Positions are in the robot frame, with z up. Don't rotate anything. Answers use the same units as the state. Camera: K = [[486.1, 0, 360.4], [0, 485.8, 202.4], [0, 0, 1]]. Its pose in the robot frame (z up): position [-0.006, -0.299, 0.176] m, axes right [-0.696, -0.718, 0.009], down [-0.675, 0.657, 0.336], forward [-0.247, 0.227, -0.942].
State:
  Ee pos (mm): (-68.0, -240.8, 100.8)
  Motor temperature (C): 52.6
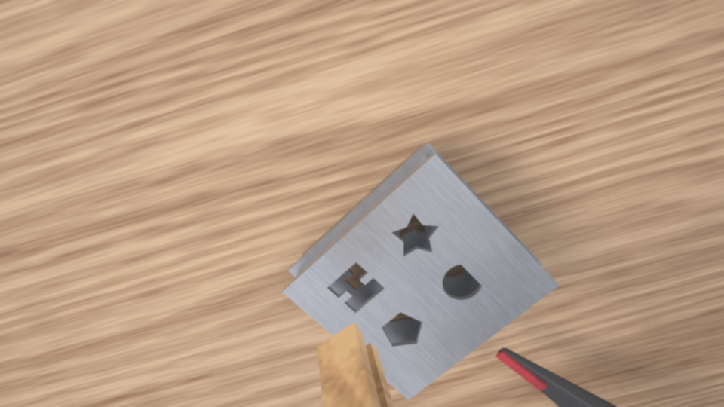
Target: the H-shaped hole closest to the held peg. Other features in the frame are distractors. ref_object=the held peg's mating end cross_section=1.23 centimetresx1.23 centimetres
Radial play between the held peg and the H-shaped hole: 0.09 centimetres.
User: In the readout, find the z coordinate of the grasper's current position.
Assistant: 100.8 mm

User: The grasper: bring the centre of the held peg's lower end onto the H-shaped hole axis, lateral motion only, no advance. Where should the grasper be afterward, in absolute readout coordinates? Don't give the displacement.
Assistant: (-69.4, -242.5, 100.8)

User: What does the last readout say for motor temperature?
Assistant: 52.6 C
